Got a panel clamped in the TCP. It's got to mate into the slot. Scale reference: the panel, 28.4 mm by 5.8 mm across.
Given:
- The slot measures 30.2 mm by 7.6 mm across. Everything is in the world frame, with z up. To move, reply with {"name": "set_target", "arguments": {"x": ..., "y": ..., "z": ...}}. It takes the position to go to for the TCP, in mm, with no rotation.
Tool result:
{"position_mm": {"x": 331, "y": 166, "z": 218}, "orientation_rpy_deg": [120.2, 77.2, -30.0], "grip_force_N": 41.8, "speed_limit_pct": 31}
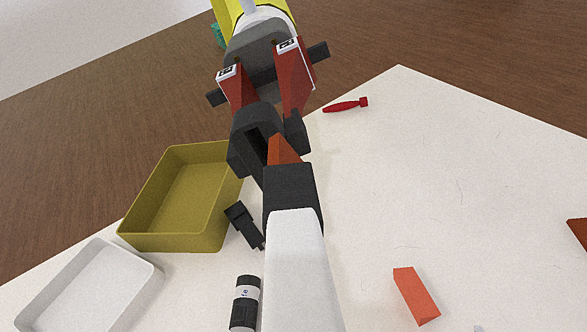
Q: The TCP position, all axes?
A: {"x": 331, "y": 166, "z": 218}
